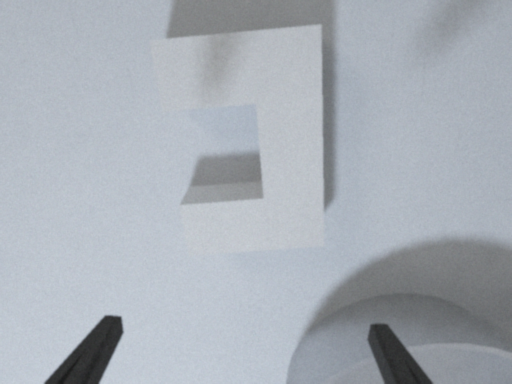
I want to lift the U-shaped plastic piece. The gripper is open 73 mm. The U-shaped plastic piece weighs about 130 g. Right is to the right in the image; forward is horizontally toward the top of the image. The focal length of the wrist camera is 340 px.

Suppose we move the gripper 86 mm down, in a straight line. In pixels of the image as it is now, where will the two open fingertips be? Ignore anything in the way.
(182, 205) and (319, 210)

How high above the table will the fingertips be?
15 mm

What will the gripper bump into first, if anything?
The U-shaped plastic piece

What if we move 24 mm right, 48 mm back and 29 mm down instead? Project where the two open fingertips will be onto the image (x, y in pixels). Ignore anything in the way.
(220, 362) and (390, 367)

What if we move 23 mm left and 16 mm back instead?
(58, 364) and (290, 371)

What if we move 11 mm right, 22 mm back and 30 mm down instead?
(185, 313) and (367, 318)

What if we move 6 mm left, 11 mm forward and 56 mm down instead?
(151, 211) and (318, 217)
